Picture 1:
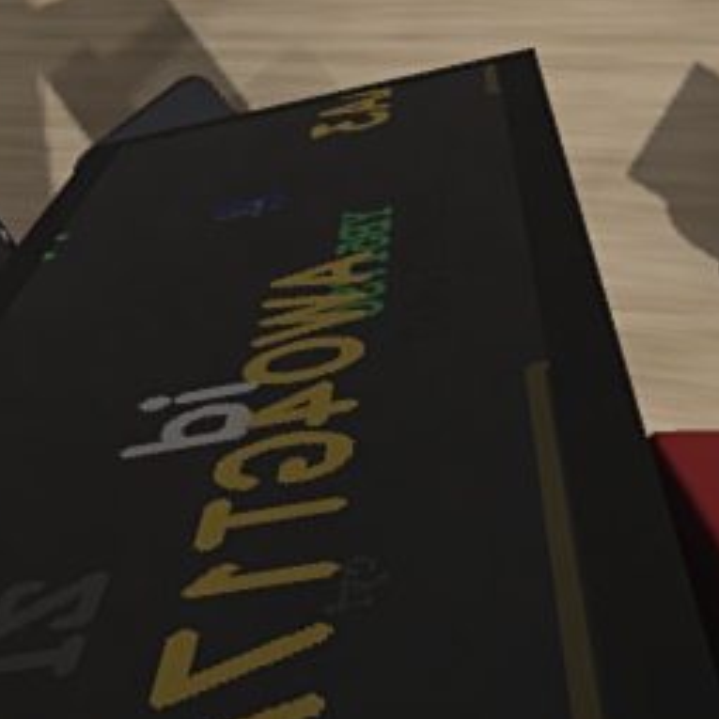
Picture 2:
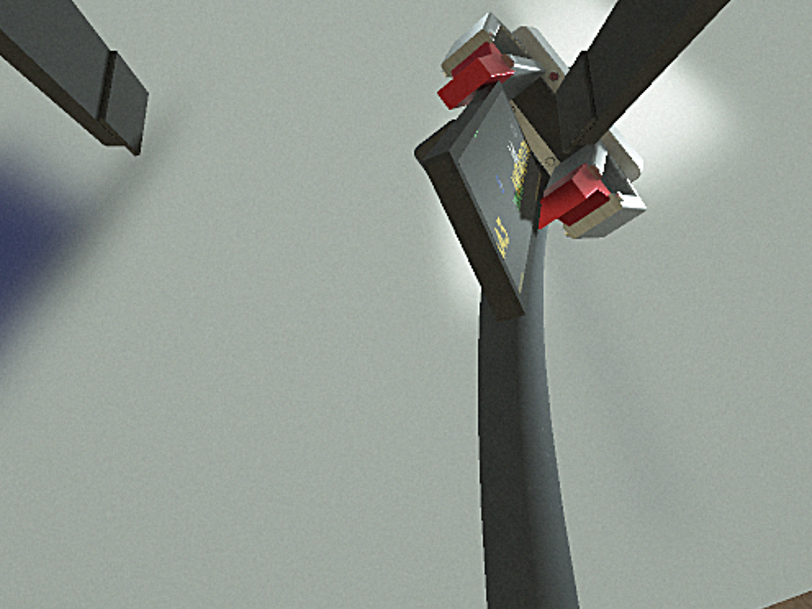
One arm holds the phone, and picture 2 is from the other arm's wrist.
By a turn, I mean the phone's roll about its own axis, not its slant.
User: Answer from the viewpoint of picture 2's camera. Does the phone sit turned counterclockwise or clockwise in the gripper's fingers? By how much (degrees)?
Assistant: 15° clockwise
